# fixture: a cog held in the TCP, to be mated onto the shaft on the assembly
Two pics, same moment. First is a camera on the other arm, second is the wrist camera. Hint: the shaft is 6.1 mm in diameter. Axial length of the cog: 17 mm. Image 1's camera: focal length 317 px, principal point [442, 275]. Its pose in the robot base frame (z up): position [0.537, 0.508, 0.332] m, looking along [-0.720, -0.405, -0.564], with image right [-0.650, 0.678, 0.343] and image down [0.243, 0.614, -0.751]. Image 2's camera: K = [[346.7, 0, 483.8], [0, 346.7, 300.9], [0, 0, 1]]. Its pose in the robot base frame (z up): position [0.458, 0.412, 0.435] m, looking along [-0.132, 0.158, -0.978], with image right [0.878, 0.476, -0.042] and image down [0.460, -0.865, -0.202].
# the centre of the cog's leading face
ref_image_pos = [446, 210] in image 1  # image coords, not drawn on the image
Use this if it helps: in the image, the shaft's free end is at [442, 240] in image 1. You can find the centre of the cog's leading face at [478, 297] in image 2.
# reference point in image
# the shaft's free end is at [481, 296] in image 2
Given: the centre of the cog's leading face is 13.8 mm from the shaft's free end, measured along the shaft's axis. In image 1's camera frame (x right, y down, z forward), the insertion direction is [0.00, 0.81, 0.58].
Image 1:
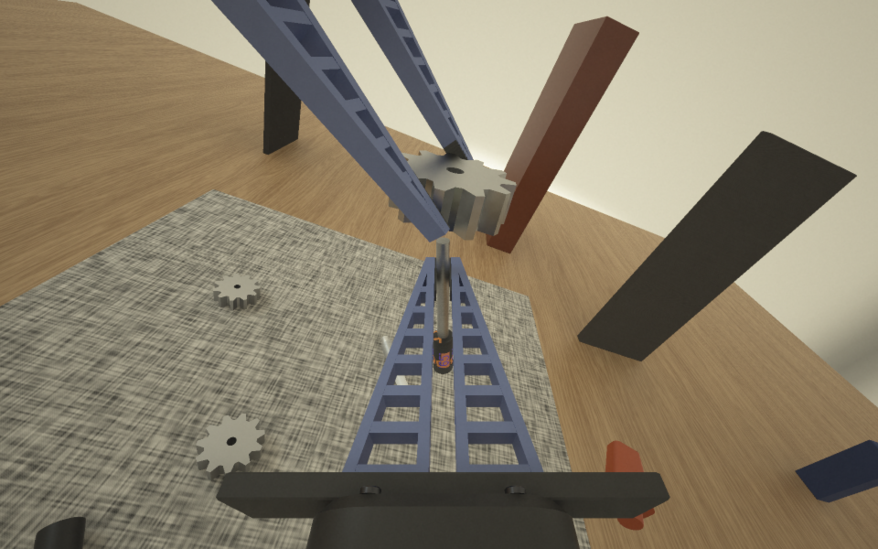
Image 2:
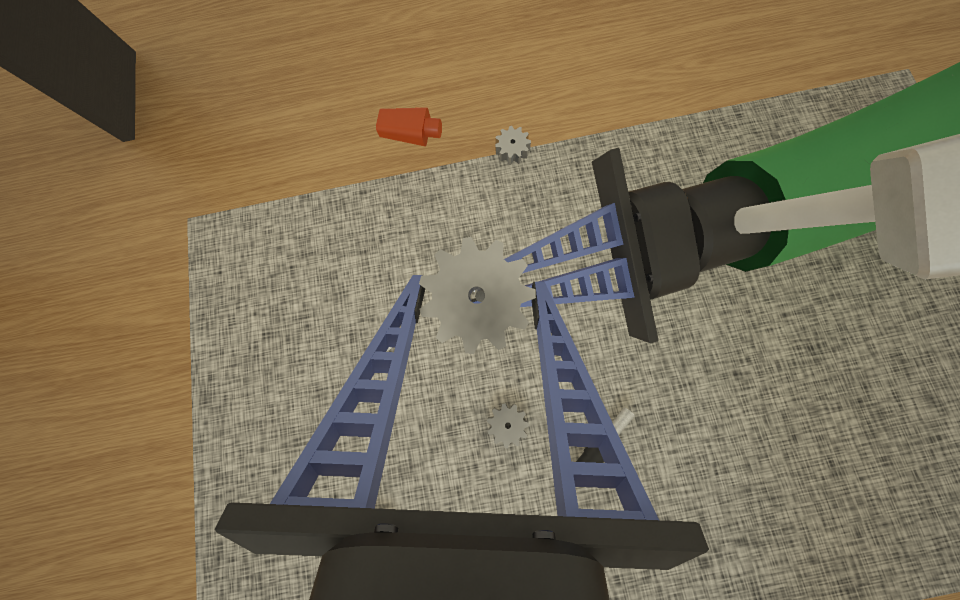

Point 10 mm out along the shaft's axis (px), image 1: [442, 220]

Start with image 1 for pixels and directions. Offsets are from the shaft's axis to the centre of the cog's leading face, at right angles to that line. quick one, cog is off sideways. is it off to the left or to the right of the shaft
to the right

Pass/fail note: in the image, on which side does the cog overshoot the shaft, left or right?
Right
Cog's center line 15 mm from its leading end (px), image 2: [476, 295]
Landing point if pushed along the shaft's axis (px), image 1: [446, 239]
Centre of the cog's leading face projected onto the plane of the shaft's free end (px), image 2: [477, 293]
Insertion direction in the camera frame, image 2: [-0.03, -0.14, 0.99]
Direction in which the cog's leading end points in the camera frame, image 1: [-0.18, 0.80, 0.57]

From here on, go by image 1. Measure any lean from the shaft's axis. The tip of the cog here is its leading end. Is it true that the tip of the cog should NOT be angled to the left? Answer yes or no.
yes

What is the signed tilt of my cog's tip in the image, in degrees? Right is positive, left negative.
-10°
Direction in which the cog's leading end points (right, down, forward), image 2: [0.02, 0.04, 1.00]
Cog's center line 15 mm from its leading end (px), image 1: [454, 175]

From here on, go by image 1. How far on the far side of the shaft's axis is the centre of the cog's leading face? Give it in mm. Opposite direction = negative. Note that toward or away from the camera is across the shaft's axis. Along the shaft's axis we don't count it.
1.3
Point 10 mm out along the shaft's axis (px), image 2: [481, 298]

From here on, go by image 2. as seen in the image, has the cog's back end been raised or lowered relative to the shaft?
it's been raised.
